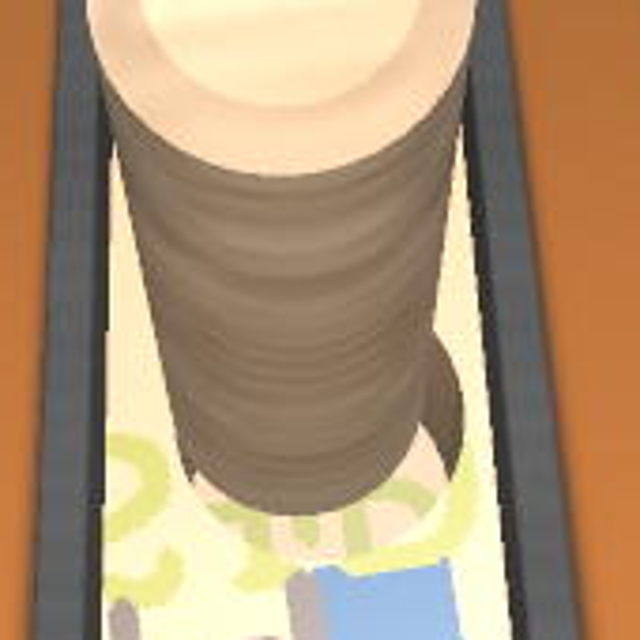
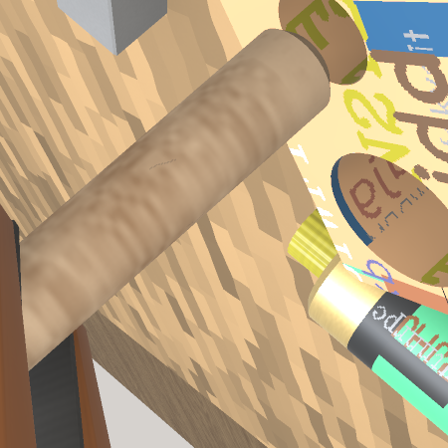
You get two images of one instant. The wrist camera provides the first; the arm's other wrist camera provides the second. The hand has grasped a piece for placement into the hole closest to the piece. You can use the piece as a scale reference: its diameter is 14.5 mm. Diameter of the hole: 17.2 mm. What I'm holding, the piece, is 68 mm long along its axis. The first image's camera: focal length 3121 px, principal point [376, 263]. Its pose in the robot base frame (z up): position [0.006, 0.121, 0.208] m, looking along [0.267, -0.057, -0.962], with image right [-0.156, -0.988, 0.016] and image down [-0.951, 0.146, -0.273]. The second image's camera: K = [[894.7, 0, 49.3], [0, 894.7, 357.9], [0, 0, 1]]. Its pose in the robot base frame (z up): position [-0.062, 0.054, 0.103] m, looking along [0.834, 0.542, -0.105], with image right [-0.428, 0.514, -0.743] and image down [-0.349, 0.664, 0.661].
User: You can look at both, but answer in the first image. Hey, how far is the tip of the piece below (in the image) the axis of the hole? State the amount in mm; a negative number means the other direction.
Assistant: -0.1
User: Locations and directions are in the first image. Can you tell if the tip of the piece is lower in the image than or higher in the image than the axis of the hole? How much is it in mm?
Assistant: higher, 0.1 mm
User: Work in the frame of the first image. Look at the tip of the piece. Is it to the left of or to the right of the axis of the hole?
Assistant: left
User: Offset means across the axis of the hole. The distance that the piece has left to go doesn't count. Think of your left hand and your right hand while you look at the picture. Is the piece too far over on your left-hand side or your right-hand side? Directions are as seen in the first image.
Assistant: It's too far over on the left-hand side.
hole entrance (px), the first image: [319, 417]
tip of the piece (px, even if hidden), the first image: [296, 399]
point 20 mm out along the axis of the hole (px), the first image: [319, 332]
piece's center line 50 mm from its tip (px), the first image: [286, 125]
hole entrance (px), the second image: [321, 36]
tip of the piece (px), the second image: [302, 62]
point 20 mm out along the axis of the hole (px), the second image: [223, 122]
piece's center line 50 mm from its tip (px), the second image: [51, 283]
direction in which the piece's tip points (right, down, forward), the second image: [0.74, -0.66, 0.11]
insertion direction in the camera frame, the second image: [0.74, -0.66, 0.11]
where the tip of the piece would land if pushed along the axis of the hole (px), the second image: [323, 43]
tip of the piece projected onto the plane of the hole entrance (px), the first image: [297, 416]
